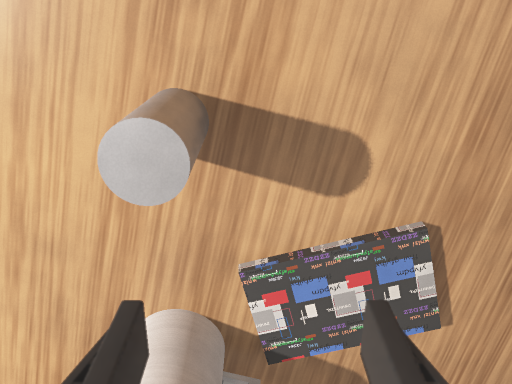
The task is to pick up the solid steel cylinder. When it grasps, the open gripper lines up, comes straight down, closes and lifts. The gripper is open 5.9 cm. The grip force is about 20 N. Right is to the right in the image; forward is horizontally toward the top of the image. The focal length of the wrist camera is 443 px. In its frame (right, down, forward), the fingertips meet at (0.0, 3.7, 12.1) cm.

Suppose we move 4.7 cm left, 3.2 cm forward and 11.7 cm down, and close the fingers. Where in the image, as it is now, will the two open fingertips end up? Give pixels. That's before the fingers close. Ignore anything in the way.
(98, 120) and (218, 120)

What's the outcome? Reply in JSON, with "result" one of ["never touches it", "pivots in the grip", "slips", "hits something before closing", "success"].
{"result": "success"}

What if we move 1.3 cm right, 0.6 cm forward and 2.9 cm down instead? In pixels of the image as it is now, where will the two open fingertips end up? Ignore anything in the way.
(204, 256) and (382, 256)

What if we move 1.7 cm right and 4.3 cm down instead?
(219, 252) and (381, 251)

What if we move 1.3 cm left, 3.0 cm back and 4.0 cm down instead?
(143, 325) and (297, 324)

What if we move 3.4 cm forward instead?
(134, 213) and (374, 213)

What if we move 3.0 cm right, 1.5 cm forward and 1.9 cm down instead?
(254, 247) and (449, 247)
